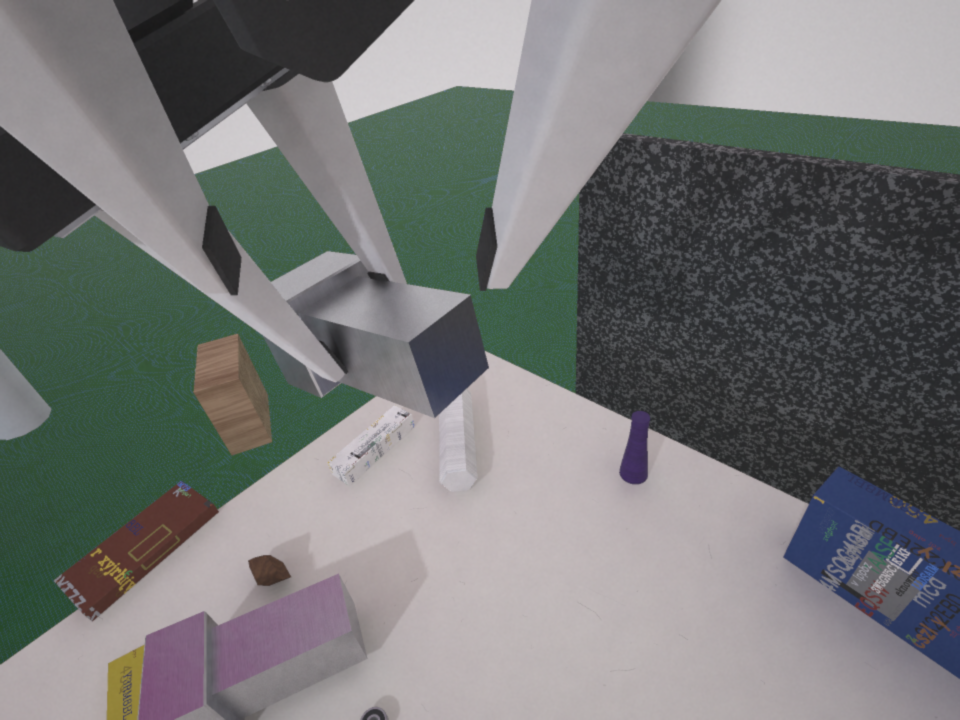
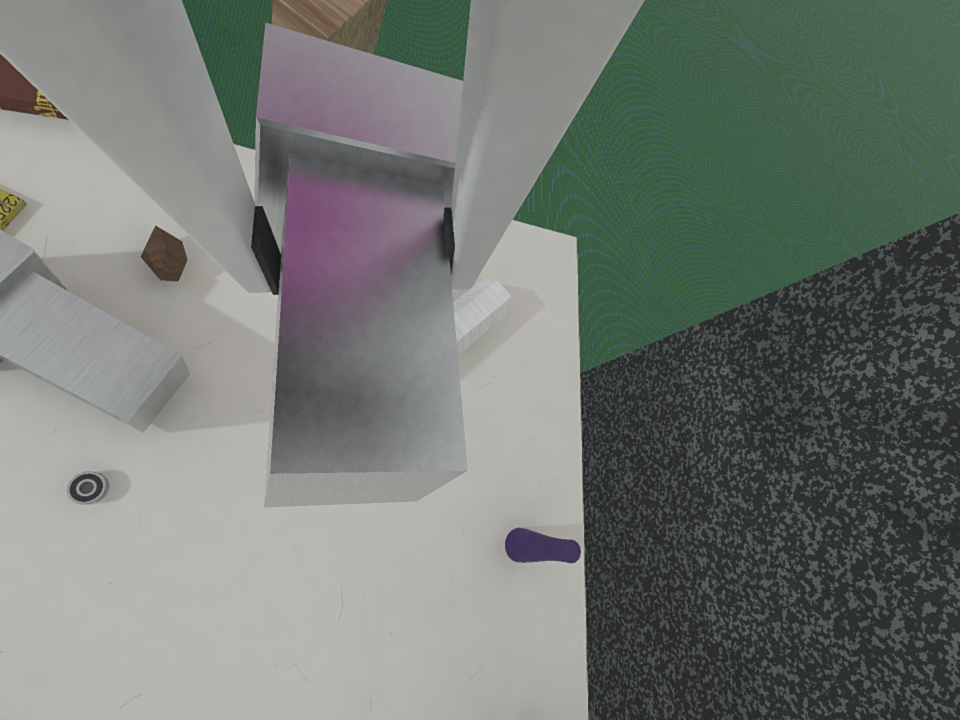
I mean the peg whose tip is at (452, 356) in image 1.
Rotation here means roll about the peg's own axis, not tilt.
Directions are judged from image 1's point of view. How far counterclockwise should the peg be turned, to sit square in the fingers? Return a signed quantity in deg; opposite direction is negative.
15
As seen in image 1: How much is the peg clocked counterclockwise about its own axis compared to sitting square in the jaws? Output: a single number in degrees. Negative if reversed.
-15
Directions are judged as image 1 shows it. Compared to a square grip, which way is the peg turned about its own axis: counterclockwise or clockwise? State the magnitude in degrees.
clockwise, 15 degrees
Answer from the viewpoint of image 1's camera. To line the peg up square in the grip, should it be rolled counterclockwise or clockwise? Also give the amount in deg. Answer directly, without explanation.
counterclockwise, 15 degrees
